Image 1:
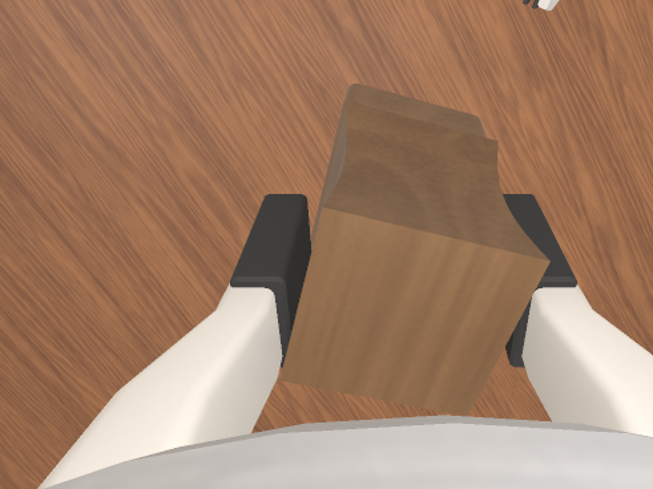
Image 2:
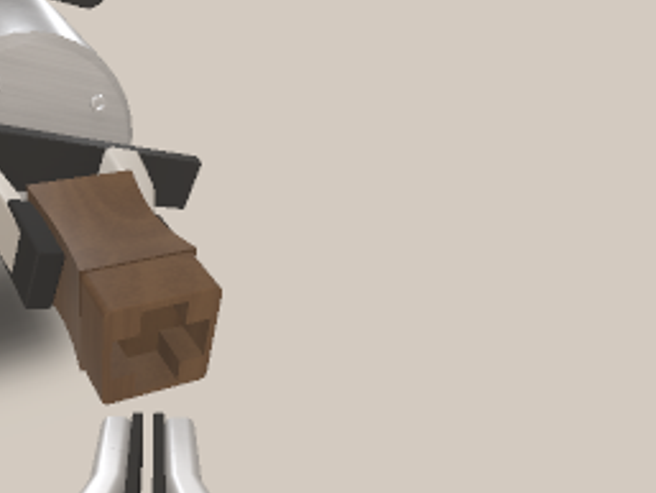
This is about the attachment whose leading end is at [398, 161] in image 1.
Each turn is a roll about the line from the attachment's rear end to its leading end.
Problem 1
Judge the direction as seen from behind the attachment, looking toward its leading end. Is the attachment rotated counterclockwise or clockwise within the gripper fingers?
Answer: clockwise
